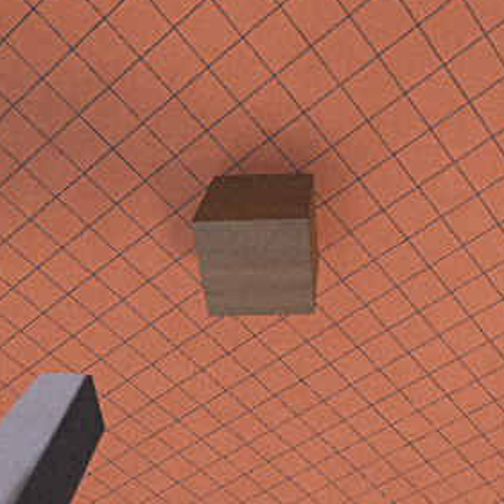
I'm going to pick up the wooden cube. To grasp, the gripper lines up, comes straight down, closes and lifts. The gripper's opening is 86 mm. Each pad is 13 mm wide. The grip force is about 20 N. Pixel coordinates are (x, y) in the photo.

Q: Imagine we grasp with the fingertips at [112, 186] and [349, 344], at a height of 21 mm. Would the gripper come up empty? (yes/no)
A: yes
